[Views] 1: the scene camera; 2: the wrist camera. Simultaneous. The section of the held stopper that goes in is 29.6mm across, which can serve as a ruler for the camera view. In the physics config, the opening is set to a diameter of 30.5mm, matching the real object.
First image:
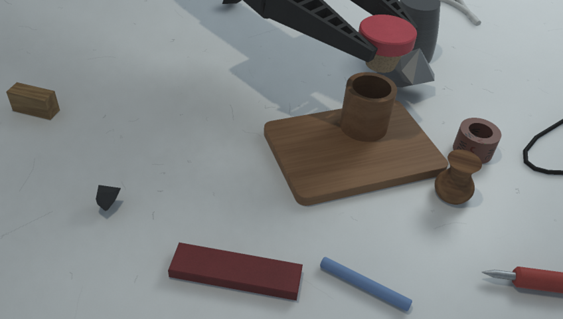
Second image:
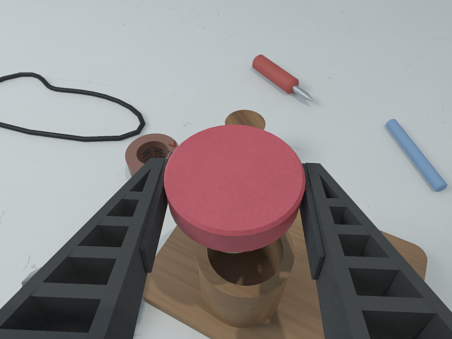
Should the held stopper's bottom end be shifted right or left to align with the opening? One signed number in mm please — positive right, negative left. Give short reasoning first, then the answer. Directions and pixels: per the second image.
Lower end at (232, 224), opening at (245, 248)
Gap along the axis ≈ 18.4 mm
Pushed straight in, it lands at (232, 247)
Its miss has a component of 13.1 px left
Scale that way ≈ 2.5 px/mm
Offset = 13.1 / 2.5 = 5.2 mm
=> 5.2

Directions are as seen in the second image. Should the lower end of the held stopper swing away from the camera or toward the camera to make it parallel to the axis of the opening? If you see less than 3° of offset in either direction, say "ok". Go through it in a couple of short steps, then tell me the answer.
If it were straight, the held stopper would be seen about 30° from end-on
It's seen about 30° from end-on
Its tail end leans 30 - 30 = 0°
=> ok
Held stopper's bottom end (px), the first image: (380, 64)
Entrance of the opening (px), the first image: (371, 86)
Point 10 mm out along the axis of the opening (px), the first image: (374, 75)
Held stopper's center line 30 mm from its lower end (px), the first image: (388, 28)
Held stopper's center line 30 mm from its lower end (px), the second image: (234, 172)
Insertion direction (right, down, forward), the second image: [0.00, 0.63, 0.77]
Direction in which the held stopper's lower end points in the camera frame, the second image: [0.00, 0.63, 0.77]
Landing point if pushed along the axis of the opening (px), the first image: (376, 84)

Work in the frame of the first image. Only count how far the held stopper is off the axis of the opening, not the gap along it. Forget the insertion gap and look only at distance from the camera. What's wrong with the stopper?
Too far from the camera.

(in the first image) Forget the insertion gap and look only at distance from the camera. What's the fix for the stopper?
Move it toward the camera.
